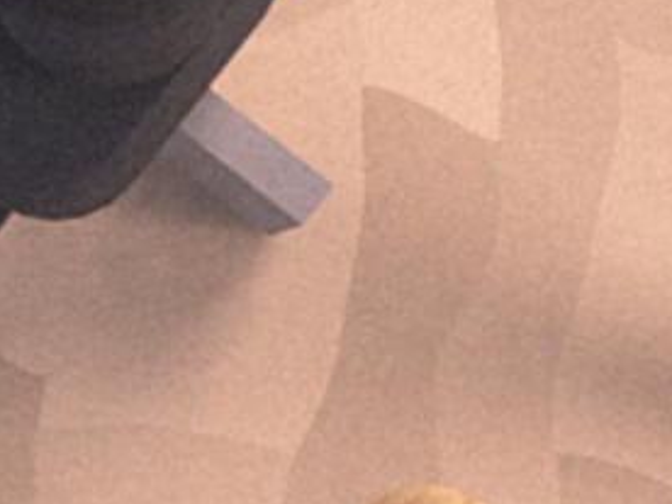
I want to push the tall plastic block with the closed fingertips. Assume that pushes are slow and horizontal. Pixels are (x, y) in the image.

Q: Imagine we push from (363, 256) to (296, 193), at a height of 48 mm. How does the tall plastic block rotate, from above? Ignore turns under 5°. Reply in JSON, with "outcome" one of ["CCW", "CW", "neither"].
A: {"outcome": "neither"}
